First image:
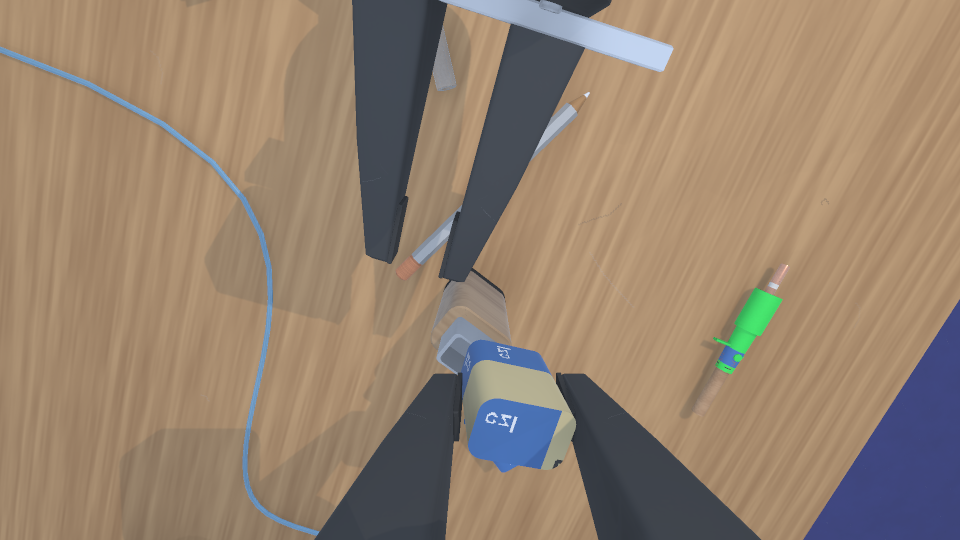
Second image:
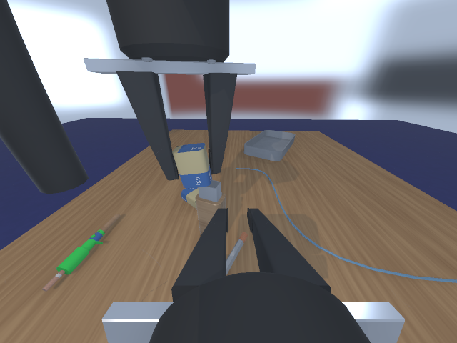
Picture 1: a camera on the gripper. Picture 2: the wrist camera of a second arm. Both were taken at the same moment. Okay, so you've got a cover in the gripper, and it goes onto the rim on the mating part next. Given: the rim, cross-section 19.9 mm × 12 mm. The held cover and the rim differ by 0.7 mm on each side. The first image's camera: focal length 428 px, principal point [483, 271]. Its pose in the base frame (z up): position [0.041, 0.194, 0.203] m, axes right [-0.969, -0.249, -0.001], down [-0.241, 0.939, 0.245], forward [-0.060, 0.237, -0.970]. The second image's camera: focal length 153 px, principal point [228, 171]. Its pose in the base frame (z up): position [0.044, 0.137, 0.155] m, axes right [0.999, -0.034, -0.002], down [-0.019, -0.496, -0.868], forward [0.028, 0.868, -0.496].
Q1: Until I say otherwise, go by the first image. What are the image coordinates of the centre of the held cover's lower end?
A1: [501, 369]
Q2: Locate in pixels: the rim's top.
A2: [469, 362]
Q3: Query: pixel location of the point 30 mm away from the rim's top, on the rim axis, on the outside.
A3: [466, 415]
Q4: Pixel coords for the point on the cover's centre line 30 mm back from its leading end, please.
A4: [519, 426]
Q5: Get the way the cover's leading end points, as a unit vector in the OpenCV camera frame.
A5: [-0.11, -0.26, 0.96]
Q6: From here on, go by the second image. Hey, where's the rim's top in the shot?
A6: [209, 183]
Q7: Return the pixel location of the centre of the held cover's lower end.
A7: [198, 181]
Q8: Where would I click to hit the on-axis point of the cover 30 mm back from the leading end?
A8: [190, 151]
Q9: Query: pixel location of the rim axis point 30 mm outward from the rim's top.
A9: [207, 153]
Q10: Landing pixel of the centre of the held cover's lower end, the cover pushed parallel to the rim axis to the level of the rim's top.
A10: [198, 184]
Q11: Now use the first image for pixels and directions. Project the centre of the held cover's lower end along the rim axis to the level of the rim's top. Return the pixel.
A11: [501, 365]
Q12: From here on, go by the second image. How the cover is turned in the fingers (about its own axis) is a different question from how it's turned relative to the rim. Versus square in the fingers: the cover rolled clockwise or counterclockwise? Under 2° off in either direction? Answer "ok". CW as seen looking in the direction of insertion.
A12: Clockwise
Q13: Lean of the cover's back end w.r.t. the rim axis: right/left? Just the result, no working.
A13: Left
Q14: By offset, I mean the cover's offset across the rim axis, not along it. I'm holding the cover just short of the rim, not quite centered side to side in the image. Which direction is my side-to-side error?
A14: Leftward.
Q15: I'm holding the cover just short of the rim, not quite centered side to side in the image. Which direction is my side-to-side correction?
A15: Rightward.
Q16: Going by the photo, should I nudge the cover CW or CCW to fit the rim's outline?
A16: Nudge it 22° CW.
